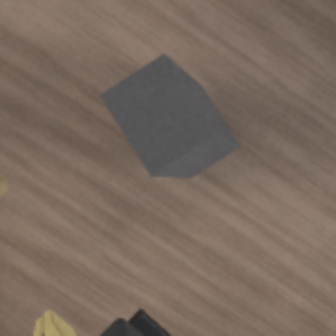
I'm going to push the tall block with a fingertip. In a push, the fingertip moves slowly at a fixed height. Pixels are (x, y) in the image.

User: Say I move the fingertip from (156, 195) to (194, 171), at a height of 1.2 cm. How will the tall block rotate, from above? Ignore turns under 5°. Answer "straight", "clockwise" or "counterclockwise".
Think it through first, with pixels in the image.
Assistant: In the image, it goes mostly right.
The center of mass is at (179, 124). Projected to the push's height, it's at (193, 130).
The push's line passes below the center of mass.
Pushing right, below the center of mass, turns it counterclockwise.
Answer: counterclockwise
